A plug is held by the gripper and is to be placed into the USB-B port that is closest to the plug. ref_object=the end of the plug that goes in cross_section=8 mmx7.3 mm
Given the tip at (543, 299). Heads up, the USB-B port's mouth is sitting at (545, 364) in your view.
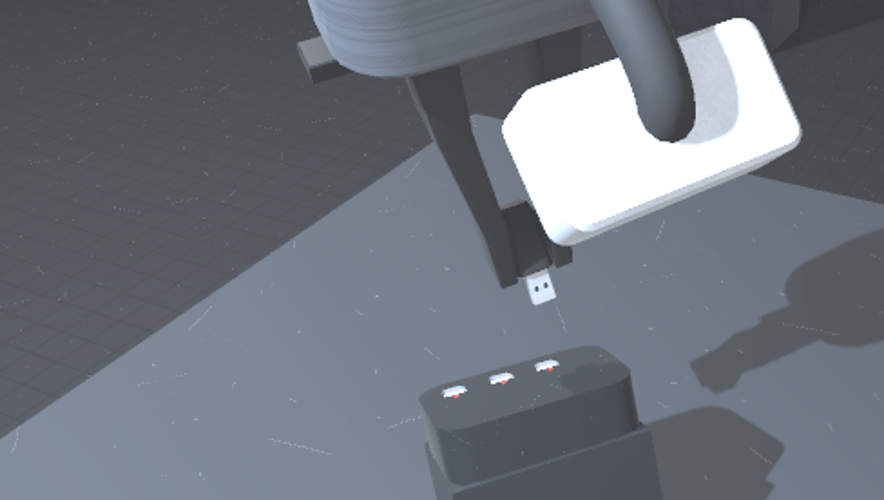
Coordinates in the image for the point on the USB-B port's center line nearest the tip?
(533, 302)

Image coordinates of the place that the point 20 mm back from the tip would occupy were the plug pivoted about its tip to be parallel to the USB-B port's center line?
(533, 246)

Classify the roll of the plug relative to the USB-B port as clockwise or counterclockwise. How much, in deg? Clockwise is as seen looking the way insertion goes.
Hard to tell from this view: somewhere between 33 degrees clockwise and 5 degrees counterclockwise. I'd look again from closer, or from another side.

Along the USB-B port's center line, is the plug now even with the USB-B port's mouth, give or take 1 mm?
no

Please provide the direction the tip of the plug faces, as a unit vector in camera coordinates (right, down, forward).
[0.26, 0.92, 0.28]

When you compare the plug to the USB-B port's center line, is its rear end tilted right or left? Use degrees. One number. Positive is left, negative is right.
7

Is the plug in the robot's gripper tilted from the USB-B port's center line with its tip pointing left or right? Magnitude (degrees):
7 degrees right

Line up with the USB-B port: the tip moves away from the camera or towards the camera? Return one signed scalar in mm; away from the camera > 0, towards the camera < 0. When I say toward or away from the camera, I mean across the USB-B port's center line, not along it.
-0.2

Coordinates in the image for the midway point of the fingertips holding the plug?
(529, 261)

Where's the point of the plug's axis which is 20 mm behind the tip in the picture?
(526, 248)

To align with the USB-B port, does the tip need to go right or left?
left

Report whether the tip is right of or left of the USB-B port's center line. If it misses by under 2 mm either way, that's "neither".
right

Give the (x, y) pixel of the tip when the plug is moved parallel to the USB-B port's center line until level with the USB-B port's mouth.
(555, 362)

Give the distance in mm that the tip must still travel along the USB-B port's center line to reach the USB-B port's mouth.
24.3 mm

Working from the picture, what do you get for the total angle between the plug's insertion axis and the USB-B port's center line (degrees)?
7
